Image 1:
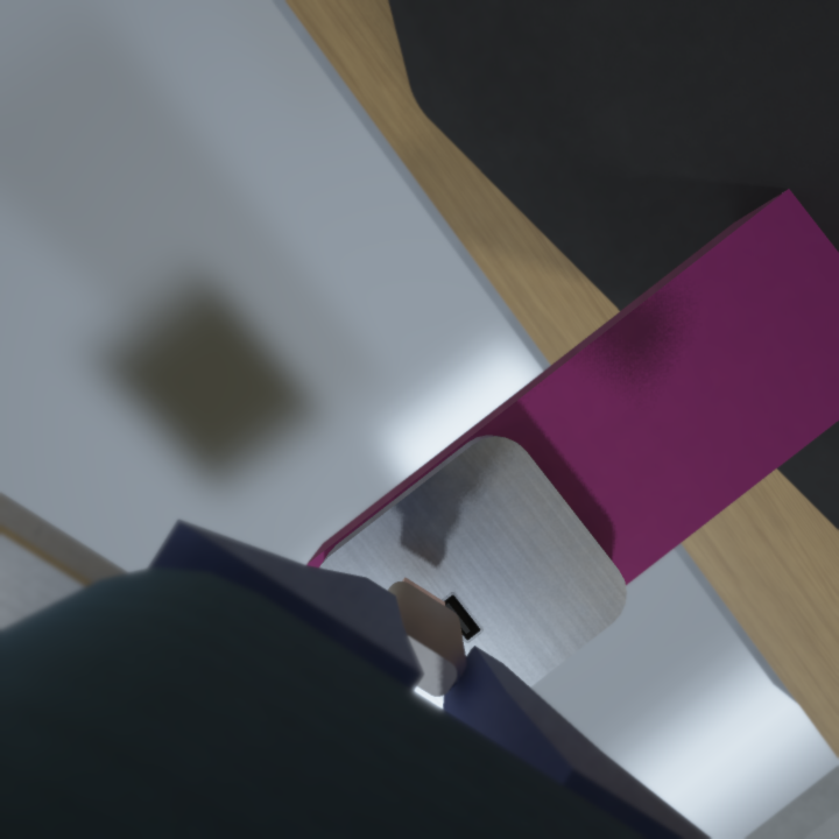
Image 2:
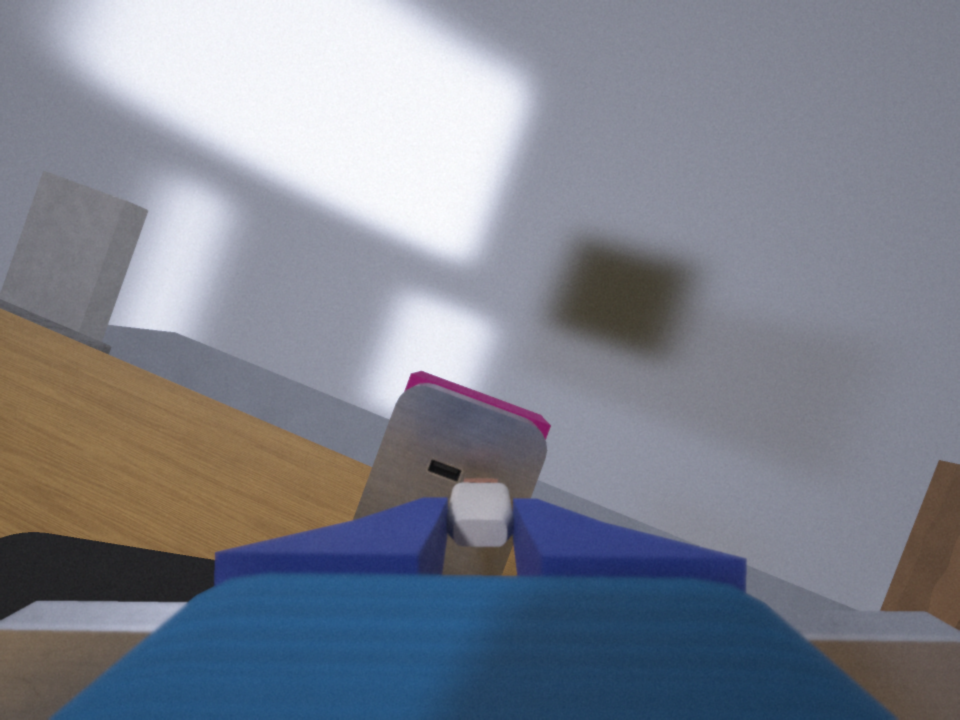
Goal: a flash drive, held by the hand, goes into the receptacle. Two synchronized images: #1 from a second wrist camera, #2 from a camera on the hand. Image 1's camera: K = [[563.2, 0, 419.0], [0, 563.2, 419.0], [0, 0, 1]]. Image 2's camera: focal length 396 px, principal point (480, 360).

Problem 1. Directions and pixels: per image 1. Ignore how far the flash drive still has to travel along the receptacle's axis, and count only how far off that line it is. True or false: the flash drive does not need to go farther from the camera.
False

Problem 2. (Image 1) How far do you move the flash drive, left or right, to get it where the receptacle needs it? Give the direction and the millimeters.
10 mm right

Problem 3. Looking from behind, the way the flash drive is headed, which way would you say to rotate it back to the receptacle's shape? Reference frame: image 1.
Clockwise.
